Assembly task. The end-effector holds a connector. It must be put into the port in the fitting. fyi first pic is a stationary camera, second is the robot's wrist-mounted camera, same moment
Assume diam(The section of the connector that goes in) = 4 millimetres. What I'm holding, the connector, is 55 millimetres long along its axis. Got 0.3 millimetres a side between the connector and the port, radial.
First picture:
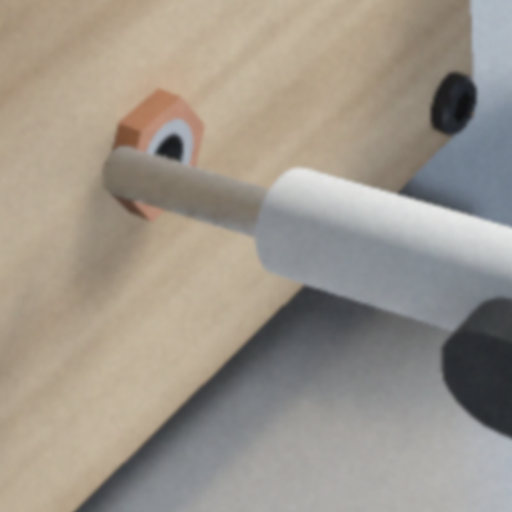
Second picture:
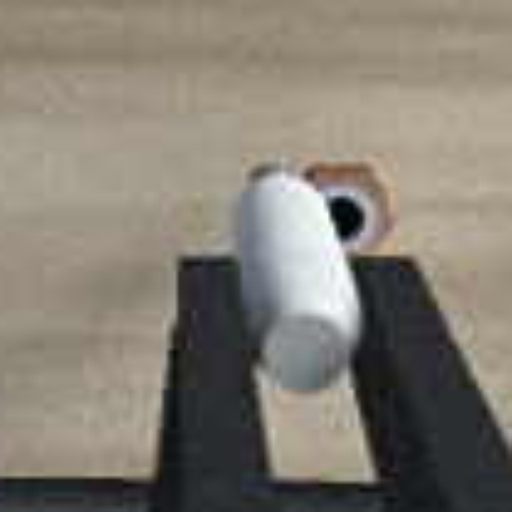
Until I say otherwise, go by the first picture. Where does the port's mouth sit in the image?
(166, 159)

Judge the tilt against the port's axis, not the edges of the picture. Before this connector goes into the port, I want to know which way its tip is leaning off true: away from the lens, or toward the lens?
Away from the lens

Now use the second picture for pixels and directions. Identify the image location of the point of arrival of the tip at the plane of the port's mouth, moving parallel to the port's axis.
(270, 180)

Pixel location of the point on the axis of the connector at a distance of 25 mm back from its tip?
(283, 243)

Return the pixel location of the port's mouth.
(341, 219)

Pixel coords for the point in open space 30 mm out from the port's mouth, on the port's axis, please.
(382, 347)

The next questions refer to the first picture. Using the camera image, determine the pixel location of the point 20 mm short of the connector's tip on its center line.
(310, 227)

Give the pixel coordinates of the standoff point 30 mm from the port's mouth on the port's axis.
(473, 276)

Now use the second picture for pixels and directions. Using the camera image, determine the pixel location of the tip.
(270, 181)

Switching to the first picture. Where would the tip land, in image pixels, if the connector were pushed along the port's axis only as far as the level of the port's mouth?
(110, 167)

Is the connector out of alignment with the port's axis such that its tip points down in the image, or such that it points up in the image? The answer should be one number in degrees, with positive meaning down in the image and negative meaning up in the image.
3.5

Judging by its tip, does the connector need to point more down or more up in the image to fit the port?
up

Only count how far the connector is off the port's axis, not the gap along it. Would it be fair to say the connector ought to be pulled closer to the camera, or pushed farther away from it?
pushed

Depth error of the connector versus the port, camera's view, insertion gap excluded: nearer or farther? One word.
nearer

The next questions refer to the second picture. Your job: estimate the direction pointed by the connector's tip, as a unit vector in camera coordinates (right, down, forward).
[0.03, -0.17, 0.98]

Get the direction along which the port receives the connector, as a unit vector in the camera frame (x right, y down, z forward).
[0.00, -0.29, 0.96]

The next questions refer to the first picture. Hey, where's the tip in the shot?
(113, 168)

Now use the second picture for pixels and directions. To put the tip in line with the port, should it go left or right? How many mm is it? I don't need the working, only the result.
6 mm right

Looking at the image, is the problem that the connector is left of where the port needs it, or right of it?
It's left of it.
